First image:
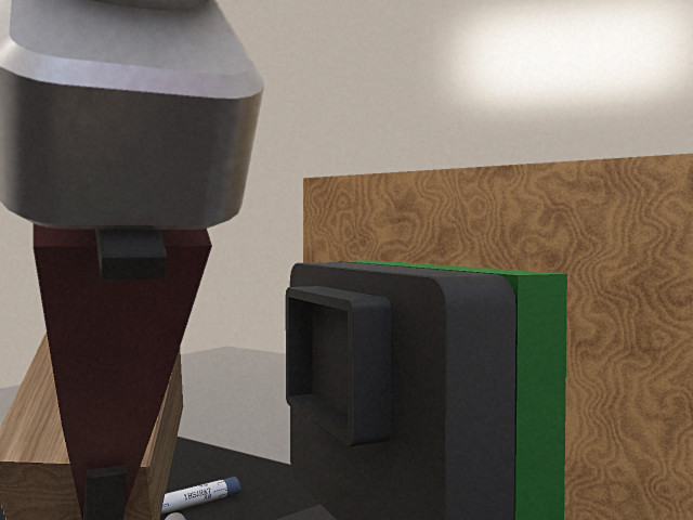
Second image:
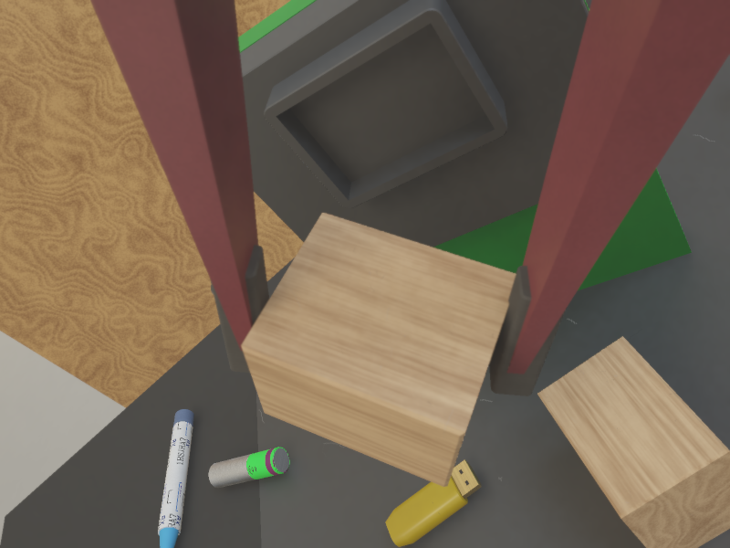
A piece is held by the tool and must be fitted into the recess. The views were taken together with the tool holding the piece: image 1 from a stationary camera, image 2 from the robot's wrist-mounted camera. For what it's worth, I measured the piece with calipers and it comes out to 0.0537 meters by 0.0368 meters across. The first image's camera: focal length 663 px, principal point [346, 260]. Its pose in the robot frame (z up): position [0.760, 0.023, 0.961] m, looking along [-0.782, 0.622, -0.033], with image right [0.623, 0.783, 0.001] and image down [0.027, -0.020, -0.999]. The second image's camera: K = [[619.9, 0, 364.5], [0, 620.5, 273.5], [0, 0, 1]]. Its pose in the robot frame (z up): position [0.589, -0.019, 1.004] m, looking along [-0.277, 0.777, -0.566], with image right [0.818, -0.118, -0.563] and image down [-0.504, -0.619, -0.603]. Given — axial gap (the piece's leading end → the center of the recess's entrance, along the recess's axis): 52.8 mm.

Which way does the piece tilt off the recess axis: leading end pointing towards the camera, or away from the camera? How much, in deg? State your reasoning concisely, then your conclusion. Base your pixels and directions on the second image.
If it were straight, the piece would be seen about 47° from end-on
It's seen about 56° from end-on
Its tail end leans 56 - 47 = 9° away from the camera, so its leading end points towards the camera
Answer: Towards, 9°

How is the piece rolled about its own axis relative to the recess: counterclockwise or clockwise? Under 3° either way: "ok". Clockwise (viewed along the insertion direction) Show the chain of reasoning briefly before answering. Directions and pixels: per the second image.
Across its leading end, its midline runs from [330, 253] to [503, 311]
Matched to the recess, that would run from [347, 288] to [494, 272]
So it's rolled about 36° clockwise
Answer: Clockwise

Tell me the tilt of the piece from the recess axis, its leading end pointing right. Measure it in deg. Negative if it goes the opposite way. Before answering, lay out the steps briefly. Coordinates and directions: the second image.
Leading end at [413, 281]
30 mm back along its center line: [373, 369]
If it were straight, that would be at [410, 369]
The difference has a component of 36.8 px left
At about 3.96 px/mm, that's 36.8 / 3.96 = 9.3 mm
Its tail end leans asin(9.3 / 30) = 18° that way, so its leading end points right
Answer: 18

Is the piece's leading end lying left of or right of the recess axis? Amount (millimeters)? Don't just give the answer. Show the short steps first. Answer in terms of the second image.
Leading end at [413, 281], recess at [384, 122]
Gap along the axis ≈ 52.8 mm
Pushed straight in, it lands at [418, 168]
Its miss has a component of 36.7 px right
Scale that way ≈ 3.02 px/mm
Offset = 36.7 / 3.02 = 12.2 mm
Answer: Right, 12.2 mm

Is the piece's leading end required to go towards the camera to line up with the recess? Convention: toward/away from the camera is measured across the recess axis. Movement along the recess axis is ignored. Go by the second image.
Yes

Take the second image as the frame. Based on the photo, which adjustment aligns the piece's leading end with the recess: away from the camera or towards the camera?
Towards

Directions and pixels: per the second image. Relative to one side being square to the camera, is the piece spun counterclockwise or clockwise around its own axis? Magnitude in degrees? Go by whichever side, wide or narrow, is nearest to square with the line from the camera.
Counterclockwise, 11°
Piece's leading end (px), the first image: [168, 432]
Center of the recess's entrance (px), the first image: [314, 358]
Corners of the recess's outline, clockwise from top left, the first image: [288, 296], [347, 311], [347, 434], [288, 396]
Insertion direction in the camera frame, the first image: [0.91, -0.01, 0.42]
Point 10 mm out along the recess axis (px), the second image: [382, 140]
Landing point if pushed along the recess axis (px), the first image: [314, 415]

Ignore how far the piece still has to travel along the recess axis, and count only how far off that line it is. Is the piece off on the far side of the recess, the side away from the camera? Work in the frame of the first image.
Yes
